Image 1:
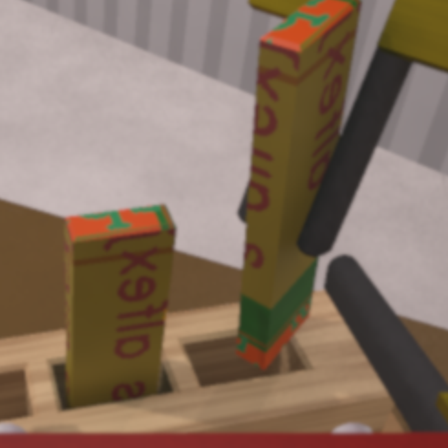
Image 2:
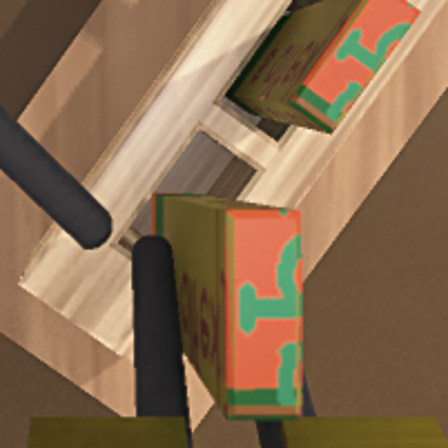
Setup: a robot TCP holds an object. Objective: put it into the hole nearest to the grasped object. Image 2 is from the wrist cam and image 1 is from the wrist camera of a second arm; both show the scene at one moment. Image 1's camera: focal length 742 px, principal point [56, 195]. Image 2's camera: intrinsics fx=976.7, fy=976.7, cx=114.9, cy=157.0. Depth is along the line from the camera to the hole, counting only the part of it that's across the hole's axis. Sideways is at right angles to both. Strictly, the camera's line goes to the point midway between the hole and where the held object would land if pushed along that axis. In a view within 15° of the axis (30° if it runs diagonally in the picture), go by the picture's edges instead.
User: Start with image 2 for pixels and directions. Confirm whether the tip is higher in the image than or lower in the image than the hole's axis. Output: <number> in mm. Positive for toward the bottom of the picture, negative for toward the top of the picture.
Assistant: 7
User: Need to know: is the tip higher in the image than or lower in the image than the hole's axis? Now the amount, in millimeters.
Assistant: 7 mm lower
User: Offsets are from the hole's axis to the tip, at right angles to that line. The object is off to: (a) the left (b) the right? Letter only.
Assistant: a
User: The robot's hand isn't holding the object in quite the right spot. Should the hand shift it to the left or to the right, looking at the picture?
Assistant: It should shift it to the right.
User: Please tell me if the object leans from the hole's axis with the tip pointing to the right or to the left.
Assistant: Left
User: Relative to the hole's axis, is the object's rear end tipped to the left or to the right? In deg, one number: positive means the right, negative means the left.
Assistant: 3
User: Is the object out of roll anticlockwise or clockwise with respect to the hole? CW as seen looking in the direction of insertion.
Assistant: Anticlockwise
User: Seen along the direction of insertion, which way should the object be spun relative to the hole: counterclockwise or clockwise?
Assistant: It should be spun clockwise.
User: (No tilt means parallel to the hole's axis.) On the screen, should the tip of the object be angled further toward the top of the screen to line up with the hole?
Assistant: Yes
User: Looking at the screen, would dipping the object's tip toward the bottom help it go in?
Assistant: No
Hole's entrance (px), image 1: [244, 353]
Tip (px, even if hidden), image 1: [273, 336]
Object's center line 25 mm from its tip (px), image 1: [282, 261]
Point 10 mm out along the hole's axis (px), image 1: [250, 324]
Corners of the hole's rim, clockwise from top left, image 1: [182, 340], [283, 324], [308, 366], [201, 384]
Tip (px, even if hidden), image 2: [171, 248]
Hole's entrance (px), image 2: [187, 207]
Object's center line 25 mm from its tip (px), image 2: [189, 261]
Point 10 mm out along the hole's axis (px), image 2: [192, 215]
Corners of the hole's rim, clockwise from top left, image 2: [200, 129], [258, 170], [175, 285], [117, 244]
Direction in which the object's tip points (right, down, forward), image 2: [-0.05, 0.02, 1.00]
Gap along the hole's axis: 2 mm
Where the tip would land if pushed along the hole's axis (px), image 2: [171, 246]
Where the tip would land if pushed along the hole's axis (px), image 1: [271, 343]
